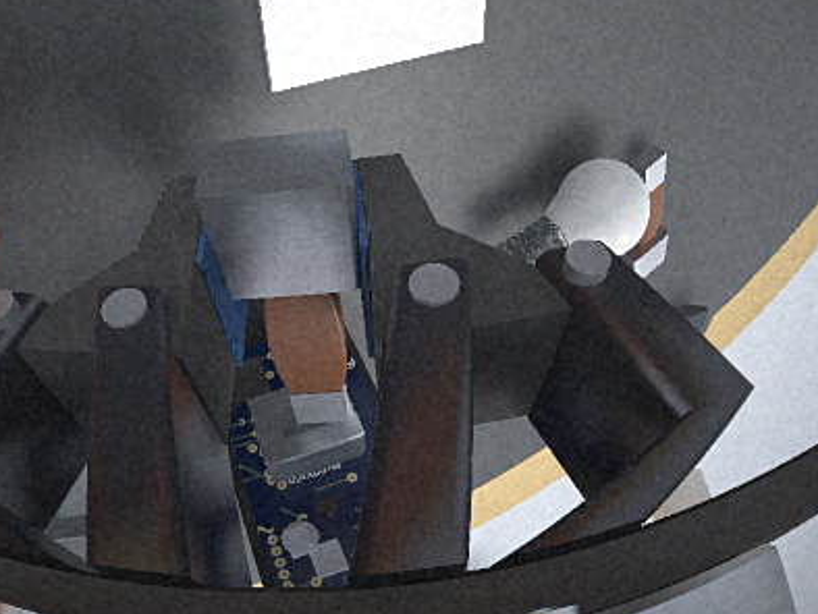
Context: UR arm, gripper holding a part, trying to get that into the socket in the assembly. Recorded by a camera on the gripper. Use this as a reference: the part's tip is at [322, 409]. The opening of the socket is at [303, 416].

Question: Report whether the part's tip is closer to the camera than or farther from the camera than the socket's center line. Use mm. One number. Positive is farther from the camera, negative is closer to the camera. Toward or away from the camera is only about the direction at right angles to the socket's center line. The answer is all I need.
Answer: -0.9
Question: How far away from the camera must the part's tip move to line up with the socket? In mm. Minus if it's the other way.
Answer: 0.9
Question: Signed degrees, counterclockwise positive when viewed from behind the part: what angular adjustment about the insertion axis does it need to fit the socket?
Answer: +18
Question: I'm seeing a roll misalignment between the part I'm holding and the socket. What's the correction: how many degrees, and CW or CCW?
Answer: 18° CCW
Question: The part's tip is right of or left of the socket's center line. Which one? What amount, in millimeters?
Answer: 3.7 mm right
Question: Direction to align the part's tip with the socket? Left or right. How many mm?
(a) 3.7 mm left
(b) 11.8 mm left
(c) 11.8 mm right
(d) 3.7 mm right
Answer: a
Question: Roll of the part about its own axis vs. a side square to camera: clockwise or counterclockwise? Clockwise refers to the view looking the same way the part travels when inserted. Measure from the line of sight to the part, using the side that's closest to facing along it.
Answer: clockwise
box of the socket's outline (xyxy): [275, 396, 332, 437]
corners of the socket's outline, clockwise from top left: [275, 411], [321, 396], [332, 421], [284, 437]
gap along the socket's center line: 3.0 mm
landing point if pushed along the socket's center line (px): [323, 416]
